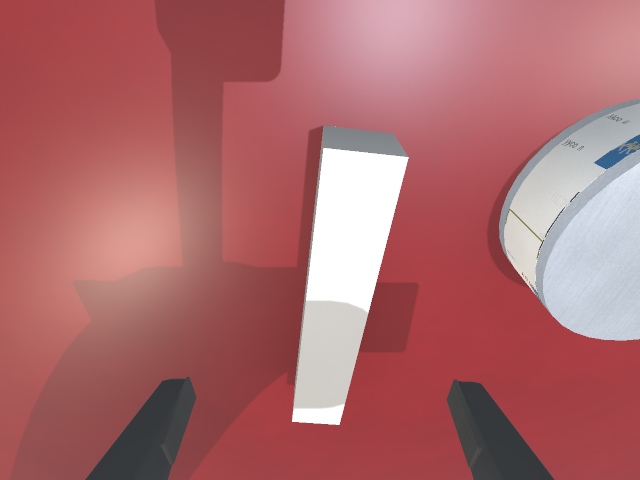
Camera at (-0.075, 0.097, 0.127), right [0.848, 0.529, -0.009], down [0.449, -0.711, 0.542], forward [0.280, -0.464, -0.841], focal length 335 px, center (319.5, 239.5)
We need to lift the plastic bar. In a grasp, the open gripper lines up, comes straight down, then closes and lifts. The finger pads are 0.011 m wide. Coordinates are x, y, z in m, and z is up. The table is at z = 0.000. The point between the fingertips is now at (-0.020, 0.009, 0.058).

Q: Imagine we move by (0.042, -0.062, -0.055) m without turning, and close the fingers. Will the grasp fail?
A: No

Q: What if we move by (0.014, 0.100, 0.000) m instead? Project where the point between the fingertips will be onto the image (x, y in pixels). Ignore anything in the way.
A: (629, 171)

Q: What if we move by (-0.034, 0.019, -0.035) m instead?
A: (272, 248)

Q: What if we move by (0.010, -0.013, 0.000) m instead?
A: (325, 414)

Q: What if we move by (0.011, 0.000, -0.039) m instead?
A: (342, 316)
